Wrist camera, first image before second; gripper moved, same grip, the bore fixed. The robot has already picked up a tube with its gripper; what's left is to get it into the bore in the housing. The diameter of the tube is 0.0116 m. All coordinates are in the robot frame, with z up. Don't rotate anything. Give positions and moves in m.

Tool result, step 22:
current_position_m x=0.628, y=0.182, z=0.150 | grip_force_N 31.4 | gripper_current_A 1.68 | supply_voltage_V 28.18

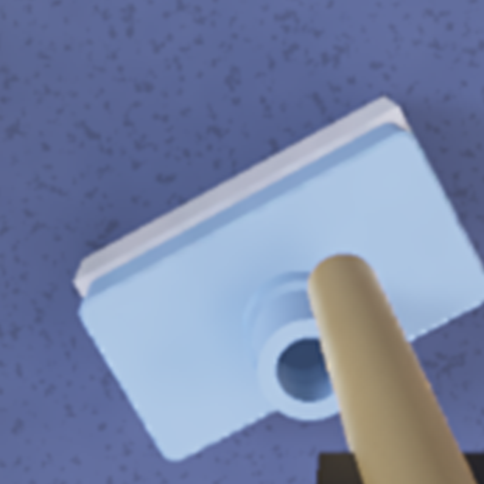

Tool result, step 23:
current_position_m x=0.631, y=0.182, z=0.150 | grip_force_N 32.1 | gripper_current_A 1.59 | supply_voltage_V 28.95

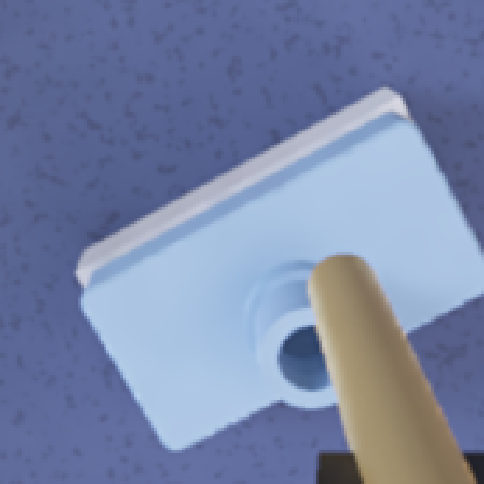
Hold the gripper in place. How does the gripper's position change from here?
x=0.000, y=0.000, z=0.000

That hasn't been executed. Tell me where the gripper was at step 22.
x=0.628, y=0.182, z=0.150

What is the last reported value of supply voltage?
28.95 V
